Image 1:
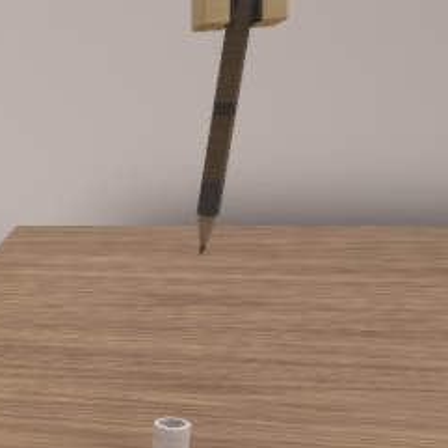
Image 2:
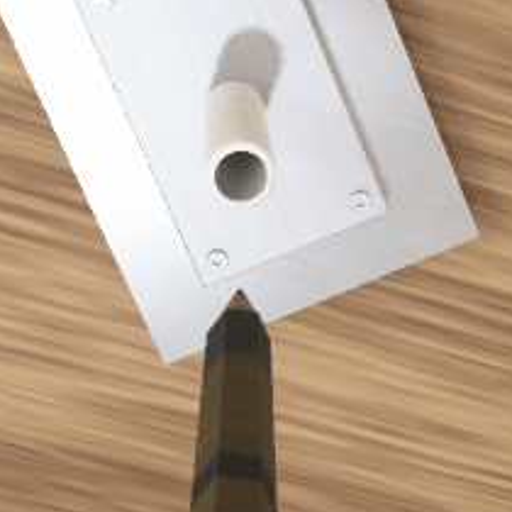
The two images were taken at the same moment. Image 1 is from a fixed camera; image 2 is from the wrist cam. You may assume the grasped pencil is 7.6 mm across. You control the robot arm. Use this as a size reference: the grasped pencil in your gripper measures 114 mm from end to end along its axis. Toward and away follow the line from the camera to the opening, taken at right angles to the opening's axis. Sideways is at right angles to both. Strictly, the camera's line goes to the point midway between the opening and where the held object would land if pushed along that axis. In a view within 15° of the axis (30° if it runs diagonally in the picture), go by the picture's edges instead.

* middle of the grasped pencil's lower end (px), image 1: (201, 254)
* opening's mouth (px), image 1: (172, 423)
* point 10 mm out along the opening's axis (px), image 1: (173, 398)
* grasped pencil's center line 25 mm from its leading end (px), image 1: (212, 184)
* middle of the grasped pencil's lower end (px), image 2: (239, 291)
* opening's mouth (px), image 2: (241, 176)
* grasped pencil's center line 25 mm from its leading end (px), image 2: (237, 375)
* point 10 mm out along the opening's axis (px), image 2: (243, 197)
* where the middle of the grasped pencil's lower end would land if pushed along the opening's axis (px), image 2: (225, 123)
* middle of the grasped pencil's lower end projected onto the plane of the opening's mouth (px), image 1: (187, 432)
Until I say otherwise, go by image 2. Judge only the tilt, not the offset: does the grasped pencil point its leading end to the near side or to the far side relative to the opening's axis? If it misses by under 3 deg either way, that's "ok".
far side
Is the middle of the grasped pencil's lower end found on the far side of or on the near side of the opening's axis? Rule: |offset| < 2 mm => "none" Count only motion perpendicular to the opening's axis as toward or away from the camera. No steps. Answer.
near side
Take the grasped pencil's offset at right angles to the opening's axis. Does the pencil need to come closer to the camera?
No.
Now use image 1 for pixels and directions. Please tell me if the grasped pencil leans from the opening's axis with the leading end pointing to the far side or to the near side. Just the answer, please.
far side
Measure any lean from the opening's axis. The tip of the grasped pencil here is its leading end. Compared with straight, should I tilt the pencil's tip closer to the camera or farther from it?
Closer to the camera.
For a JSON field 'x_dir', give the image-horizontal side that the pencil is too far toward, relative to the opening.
right
